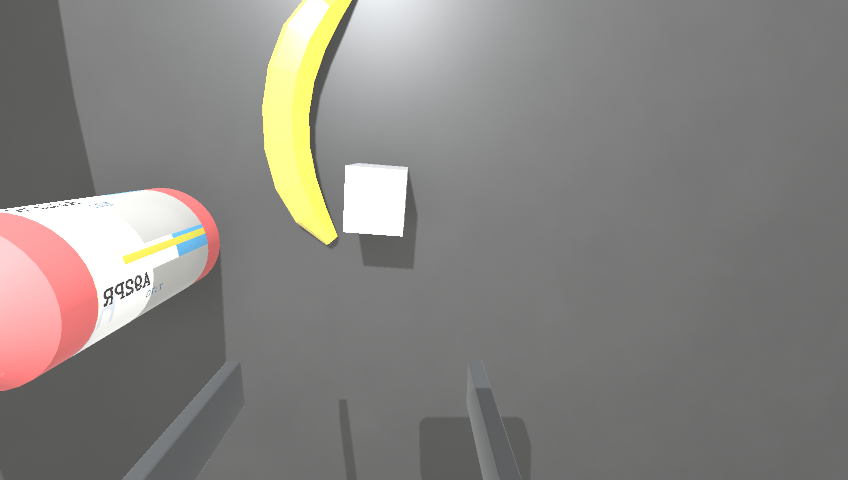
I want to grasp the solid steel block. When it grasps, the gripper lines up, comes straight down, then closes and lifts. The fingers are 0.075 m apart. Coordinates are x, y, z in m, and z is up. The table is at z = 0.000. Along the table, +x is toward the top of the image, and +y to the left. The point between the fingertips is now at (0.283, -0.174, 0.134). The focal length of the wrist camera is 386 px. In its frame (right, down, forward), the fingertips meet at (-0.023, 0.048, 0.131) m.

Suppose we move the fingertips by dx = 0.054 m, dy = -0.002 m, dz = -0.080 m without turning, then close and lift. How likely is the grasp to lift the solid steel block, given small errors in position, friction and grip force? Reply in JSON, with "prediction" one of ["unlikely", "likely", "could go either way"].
{"prediction": "unlikely"}

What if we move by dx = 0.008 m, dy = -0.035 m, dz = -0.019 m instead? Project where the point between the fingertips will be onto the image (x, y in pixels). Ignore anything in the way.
(453, 333)

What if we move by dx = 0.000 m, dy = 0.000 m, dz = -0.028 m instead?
(366, 341)
